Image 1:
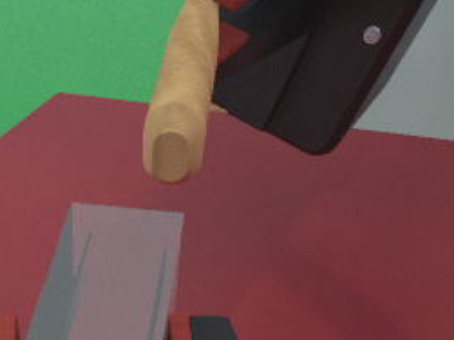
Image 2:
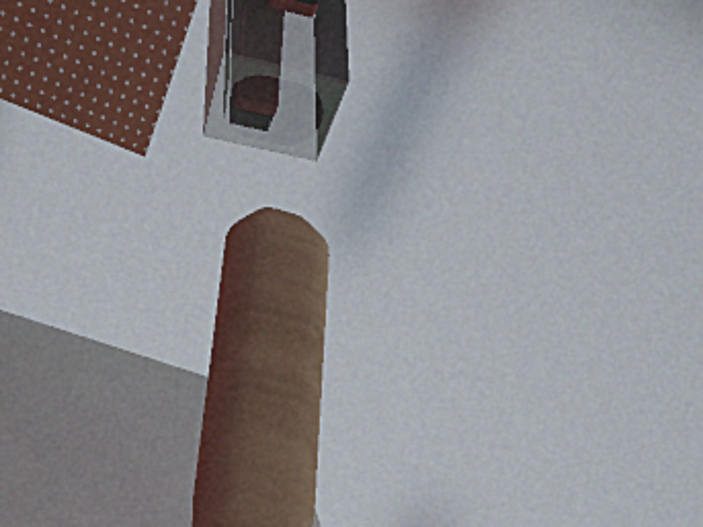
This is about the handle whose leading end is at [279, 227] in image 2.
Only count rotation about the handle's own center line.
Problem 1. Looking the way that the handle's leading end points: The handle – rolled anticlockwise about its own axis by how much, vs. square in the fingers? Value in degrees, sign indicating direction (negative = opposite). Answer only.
-17

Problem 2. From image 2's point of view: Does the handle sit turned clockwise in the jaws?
yes

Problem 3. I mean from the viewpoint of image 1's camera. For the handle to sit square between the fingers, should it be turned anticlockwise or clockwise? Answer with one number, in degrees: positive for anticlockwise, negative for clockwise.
-17

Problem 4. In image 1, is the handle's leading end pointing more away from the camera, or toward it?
toward

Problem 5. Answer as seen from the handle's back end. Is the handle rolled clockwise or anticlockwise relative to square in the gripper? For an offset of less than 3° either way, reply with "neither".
clockwise
